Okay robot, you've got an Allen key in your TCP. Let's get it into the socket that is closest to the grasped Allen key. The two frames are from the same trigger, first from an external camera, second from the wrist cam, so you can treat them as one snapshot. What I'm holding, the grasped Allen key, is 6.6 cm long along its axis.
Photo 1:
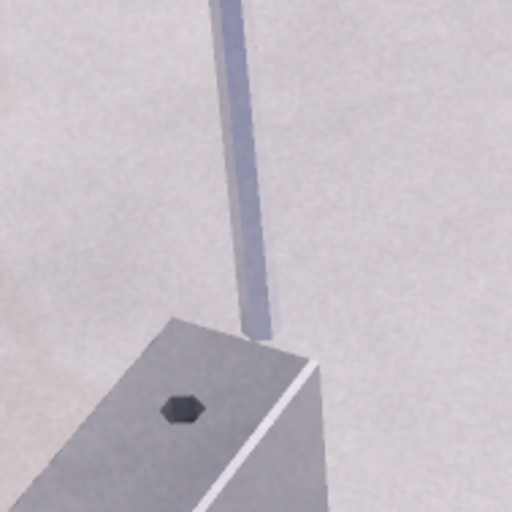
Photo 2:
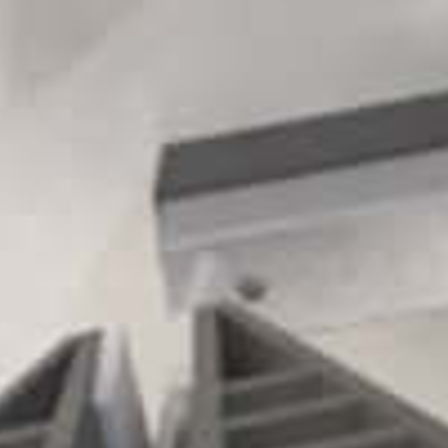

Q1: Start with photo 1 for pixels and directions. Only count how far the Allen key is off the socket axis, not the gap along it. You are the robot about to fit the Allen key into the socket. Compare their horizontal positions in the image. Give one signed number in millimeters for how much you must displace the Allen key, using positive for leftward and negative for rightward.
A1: +6.8 mm
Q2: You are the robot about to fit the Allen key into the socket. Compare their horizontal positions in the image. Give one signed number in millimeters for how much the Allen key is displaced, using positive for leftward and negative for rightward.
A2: -6.8 mm
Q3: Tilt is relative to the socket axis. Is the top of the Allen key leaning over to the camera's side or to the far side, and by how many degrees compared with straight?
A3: To the far side, 5 degrees.
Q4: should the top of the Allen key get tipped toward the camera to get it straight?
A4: yes
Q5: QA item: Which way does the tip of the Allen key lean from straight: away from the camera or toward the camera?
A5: The tip leans 5° toward the camera.
